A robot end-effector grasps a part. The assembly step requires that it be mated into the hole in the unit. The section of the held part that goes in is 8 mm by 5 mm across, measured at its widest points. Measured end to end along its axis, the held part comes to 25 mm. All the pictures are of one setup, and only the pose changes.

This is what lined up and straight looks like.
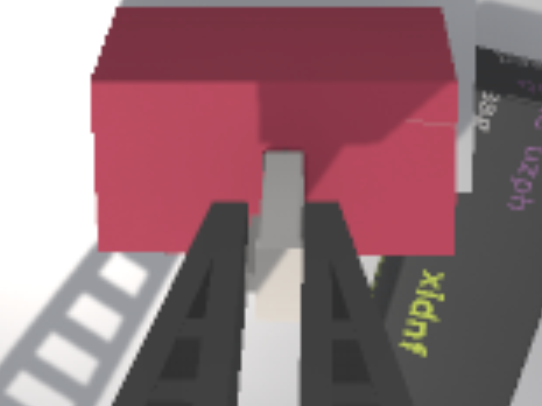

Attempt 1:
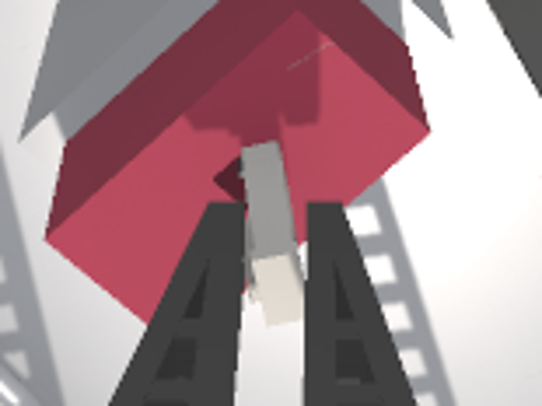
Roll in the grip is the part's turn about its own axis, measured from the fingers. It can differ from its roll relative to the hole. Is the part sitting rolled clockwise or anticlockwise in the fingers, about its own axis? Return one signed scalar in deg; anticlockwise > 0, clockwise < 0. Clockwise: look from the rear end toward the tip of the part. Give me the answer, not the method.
9.4
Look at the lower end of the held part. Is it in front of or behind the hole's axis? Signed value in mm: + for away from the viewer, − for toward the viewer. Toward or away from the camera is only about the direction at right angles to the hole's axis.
-3
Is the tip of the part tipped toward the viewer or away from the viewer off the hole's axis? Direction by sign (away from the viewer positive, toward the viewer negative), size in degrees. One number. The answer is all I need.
-2.7
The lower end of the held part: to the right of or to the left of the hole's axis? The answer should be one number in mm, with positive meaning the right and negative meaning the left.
2
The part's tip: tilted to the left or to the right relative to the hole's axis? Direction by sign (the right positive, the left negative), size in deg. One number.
-3.5
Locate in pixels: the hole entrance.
[249, 186]

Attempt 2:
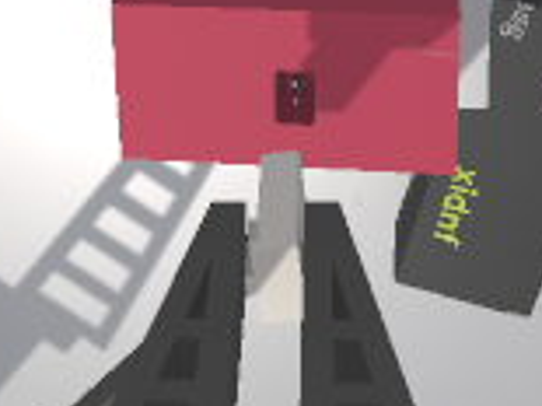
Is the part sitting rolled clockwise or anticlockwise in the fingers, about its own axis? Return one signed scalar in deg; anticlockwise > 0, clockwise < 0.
6.5
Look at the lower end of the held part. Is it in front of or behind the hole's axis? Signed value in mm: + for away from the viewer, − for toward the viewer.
4
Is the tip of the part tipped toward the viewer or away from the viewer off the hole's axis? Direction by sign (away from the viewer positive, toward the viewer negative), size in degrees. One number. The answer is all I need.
6.6
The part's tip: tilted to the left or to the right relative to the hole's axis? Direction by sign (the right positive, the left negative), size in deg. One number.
-3.6
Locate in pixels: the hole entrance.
[294, 98]

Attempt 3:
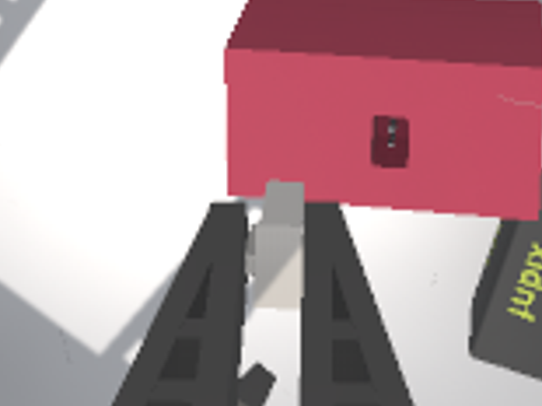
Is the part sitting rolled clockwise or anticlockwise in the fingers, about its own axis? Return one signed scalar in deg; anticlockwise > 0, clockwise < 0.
-2.5
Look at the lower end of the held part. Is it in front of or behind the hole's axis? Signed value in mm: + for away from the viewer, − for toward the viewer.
-2
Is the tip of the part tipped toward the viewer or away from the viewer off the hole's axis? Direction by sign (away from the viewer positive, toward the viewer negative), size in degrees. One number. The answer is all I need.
17.2
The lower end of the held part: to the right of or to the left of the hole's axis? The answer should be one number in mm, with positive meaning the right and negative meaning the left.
-12
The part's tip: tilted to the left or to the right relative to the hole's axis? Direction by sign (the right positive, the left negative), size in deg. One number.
-3.8
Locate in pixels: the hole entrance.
[389, 142]

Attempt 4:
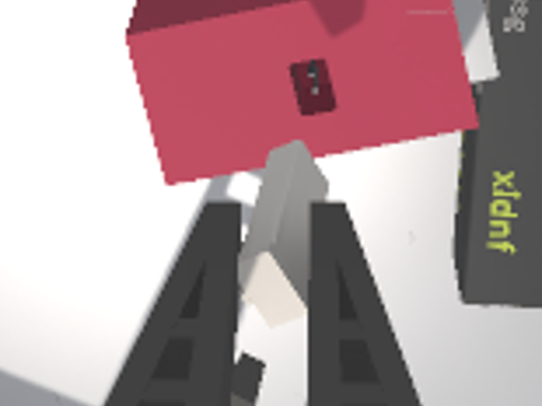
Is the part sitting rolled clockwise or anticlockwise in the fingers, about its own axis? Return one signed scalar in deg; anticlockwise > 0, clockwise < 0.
29.8
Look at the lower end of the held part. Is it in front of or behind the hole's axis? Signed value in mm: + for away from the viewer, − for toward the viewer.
1
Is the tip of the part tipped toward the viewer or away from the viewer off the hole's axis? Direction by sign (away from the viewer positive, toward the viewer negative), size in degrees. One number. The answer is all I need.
-6.0
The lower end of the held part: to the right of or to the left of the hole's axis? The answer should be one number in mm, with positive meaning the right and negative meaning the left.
-2
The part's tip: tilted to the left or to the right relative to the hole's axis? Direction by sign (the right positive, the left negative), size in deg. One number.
7.2
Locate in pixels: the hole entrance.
[313, 87]

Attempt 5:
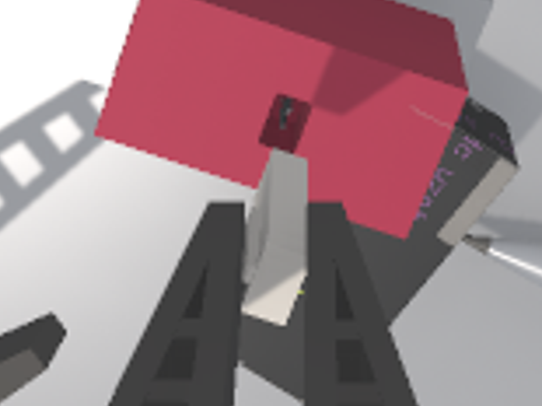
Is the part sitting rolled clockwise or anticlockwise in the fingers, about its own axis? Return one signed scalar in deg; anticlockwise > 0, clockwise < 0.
-20.1
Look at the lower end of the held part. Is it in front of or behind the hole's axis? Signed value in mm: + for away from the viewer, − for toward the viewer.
0
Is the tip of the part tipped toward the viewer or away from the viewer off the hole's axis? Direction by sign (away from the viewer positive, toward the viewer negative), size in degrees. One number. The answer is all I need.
0.0
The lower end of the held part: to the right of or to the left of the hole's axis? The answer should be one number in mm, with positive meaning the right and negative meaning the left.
0
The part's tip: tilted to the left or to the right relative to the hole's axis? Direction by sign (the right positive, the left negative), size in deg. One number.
0.0
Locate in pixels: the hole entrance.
[285, 124]
